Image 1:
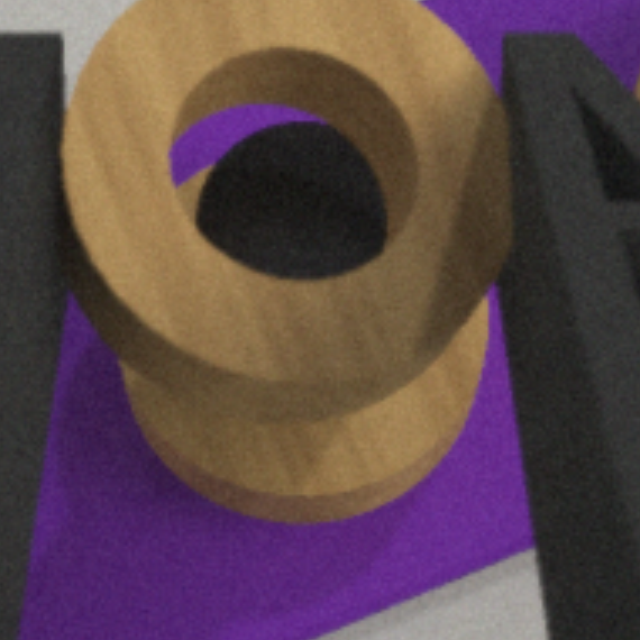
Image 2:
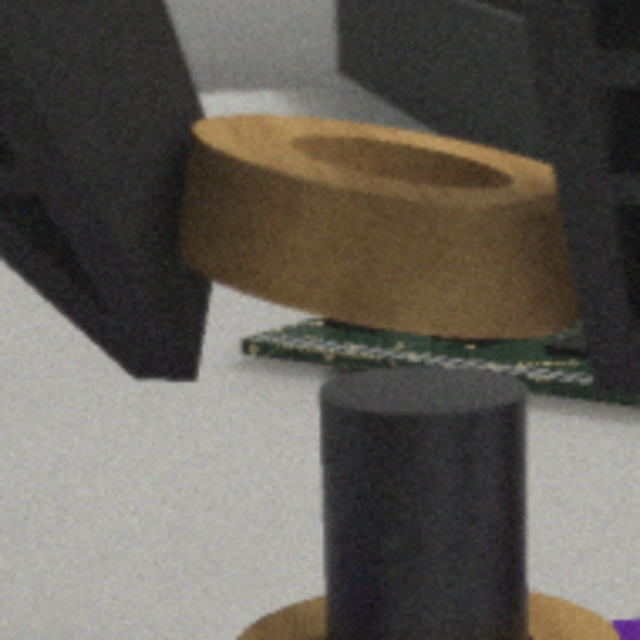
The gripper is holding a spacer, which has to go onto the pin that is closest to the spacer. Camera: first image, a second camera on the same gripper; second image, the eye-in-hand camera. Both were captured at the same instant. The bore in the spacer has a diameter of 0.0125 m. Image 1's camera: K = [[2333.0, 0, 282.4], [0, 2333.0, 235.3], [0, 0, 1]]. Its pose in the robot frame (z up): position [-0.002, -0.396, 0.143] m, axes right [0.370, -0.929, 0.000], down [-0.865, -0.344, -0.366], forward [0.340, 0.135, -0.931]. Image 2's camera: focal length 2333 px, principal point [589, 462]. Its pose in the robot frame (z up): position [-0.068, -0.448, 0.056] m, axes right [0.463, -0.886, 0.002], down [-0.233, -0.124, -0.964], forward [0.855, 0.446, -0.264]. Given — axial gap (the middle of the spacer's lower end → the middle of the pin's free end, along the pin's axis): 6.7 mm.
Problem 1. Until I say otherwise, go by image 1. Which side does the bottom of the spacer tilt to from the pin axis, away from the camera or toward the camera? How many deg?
0°
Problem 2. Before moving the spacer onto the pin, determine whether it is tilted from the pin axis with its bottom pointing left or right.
left
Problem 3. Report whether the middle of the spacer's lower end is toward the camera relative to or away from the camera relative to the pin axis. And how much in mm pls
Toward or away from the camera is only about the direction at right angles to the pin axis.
toward, 2.4 mm
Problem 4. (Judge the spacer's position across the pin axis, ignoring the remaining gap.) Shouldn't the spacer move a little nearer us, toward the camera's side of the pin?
No
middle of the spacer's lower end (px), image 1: [270, 214]
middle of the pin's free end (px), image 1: [304, 219]
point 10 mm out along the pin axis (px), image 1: [305, 146]
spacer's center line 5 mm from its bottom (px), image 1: [288, 176]
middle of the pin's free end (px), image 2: [423, 389]
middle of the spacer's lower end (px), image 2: [381, 281]
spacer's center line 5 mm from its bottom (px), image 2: [396, 194]
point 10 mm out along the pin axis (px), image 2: [420, 216]
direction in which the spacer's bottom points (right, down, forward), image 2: [-0.18, 0.94, 0.27]
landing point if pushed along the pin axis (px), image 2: [384, 398]
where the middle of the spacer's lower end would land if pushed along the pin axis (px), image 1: [270, 260]
